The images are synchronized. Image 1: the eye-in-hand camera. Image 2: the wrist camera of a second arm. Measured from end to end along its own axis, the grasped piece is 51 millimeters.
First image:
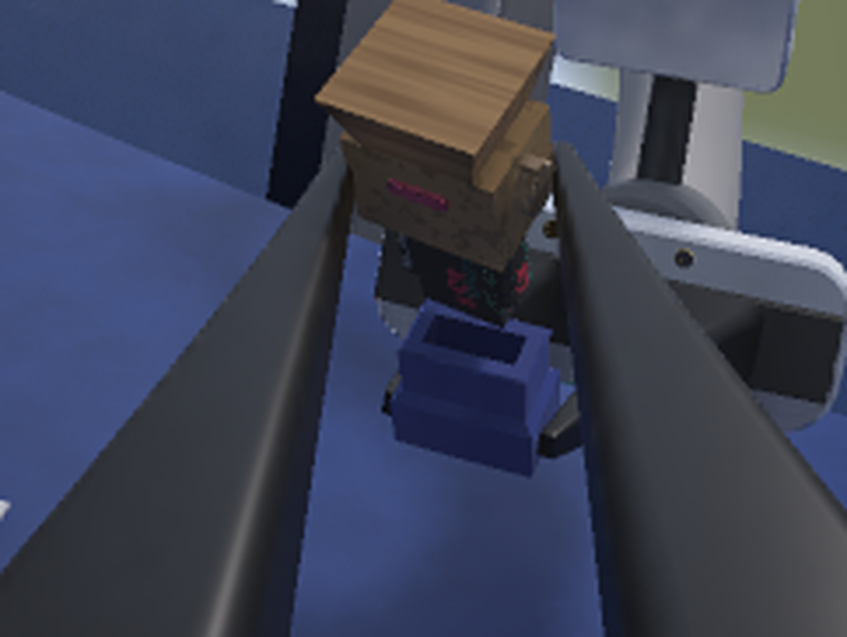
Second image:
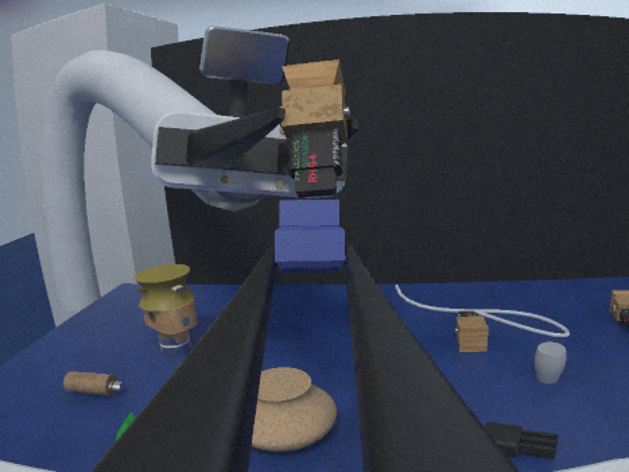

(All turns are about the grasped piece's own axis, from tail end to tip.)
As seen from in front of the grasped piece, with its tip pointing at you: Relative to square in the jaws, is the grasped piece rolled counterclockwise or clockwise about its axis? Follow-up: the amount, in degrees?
29 degrees counterclockwise

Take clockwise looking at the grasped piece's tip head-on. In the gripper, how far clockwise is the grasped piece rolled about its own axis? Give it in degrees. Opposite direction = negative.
-29
